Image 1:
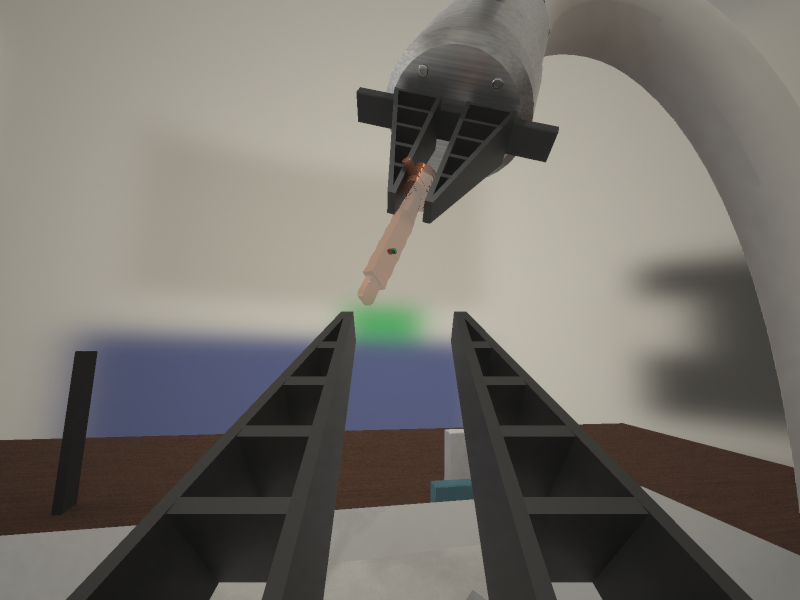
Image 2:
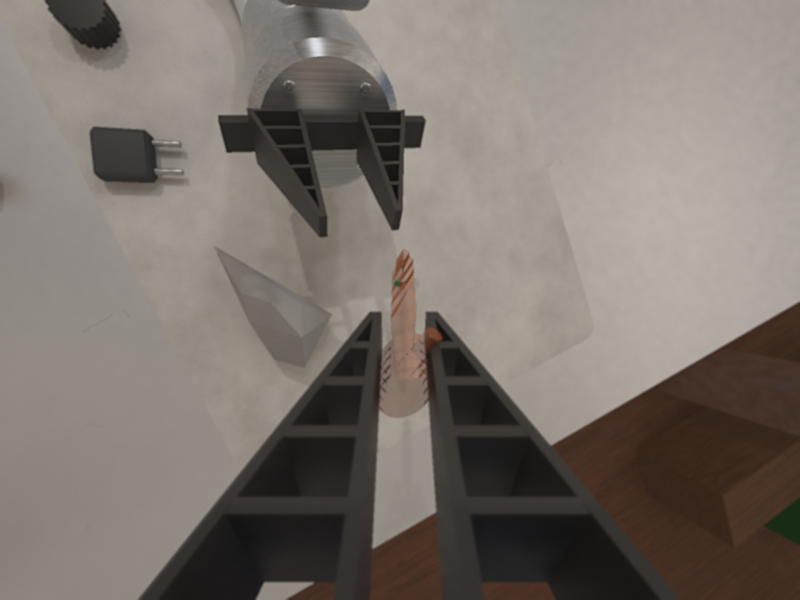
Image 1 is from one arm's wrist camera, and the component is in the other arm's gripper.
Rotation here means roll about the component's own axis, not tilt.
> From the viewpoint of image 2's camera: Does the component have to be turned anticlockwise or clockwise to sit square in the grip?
Anticlockwise

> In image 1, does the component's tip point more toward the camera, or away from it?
Toward

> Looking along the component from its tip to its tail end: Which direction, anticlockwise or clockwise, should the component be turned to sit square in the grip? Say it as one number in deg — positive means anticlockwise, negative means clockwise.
-30

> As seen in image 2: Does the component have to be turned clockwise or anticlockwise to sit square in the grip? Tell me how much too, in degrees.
30 degrees anticlockwise
